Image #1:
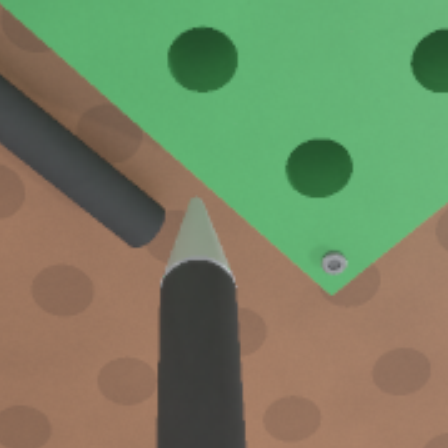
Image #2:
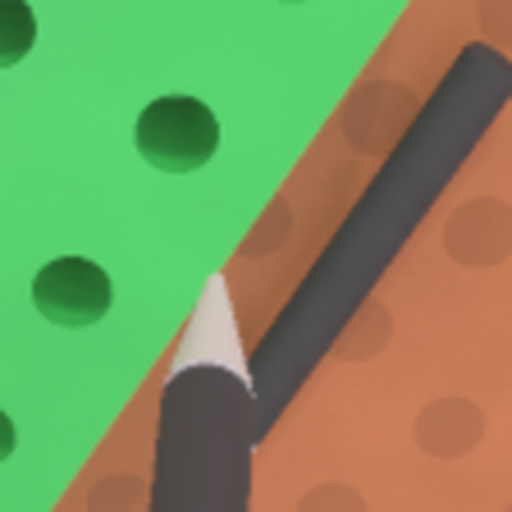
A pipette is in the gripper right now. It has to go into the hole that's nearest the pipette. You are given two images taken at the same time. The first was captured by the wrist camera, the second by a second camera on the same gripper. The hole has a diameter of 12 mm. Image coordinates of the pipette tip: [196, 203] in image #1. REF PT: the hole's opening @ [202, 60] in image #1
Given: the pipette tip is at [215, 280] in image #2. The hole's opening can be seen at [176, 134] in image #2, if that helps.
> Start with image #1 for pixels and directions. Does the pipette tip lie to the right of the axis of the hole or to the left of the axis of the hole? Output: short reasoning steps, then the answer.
Tip at [196, 203], hole at [202, 60]
Gap along the axis ≈ 42.0 mm
Pushed straight in, it lands at [193, 80]
Its miss has a component of 10.2 px to the left
Scale that way ≈ 5.87 px/mm
Offset = 10.2 / 5.87 = 1.7 mm
Final answer: left
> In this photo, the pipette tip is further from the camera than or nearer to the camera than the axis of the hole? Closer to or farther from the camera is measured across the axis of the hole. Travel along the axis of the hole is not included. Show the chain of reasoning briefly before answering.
Image #1: tip at [196, 203], hole at [202, 60]
Image #2: tip at [215, 280], hole at [176, 134]
Let g be the gap along the axis, d the offset away from image #1's camera, and s the offset to the right in image #1
s ≈ -1.7 mm
In image #1 it looks 20.9 mm out along the axis: 0.42 g + 0.91 d + 0.01 s = 20.9
In image #2 it looks 17.7 mm out along the axis: 0.4 g - 0.2 d - 0.89 s = 17.7
Solving: g = 42.2 mm, d = 3.5 mm
Final answer: further
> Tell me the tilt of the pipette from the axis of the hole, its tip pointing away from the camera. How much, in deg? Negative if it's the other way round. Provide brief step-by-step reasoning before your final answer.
If it were straight, the pipette would be seen about 30° from end-on
It's seen about 26° from end-on
Its tail end leans 30 - 26 = 4° nearer to the camera, so its tip points further from the camera
Final answer: +4
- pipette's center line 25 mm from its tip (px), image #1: [198, 283]
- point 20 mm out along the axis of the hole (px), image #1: [204, 113]
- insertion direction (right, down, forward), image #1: [-0.05, -0.58, 0.81]
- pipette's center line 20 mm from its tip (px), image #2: [209, 366]
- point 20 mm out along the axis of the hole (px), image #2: [179, 196]
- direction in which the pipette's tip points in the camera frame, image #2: [0.02, -0.60, 0.80]
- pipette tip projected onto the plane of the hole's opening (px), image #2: [205, 139]
